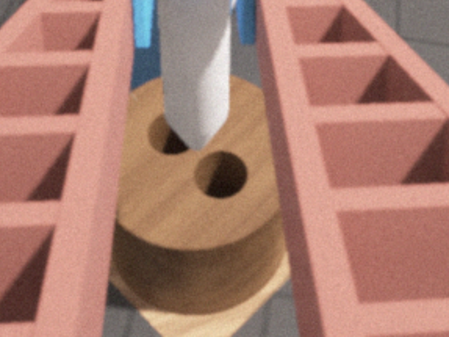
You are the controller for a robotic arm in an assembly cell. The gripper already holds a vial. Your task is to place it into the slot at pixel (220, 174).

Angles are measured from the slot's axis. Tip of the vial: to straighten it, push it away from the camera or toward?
Away
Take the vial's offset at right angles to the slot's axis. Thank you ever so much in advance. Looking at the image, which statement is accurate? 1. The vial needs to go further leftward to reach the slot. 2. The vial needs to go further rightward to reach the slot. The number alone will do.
2
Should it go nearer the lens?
No
